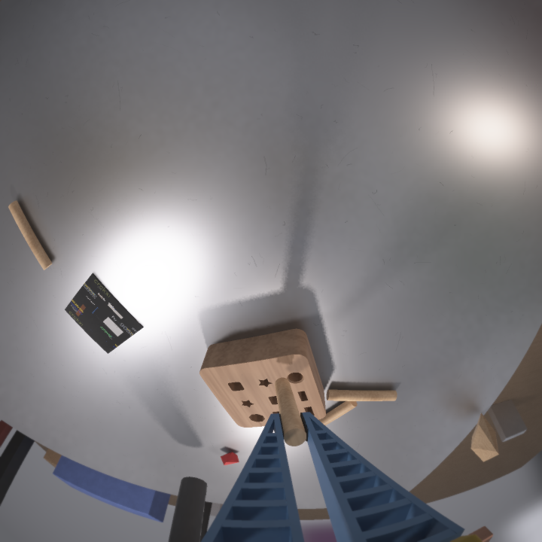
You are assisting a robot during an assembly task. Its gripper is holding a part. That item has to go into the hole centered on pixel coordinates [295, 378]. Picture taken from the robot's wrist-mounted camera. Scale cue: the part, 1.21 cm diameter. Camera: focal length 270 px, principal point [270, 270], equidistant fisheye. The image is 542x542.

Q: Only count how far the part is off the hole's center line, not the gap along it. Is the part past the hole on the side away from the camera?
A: No
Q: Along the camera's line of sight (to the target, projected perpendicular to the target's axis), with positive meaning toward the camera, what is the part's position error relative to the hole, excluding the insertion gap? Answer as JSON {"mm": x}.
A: {"mm": 4}
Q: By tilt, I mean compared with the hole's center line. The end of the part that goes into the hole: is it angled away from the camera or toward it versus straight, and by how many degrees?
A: Away from the camera, 29°
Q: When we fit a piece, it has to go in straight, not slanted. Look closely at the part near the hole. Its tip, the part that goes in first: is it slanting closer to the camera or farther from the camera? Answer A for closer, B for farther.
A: B
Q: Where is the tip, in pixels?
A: [282, 384]
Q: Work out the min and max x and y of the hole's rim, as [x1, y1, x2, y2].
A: [288, 373, 302, 382]
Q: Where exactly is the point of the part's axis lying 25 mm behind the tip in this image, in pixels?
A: [285, 397]
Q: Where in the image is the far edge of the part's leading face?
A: [282, 391]
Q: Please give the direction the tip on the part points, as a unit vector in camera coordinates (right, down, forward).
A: [-0.05, 0.03, 1.00]
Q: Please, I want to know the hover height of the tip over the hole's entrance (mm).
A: 11
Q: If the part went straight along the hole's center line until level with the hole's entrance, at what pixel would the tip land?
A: [282, 374]
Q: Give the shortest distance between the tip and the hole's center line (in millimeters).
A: 12
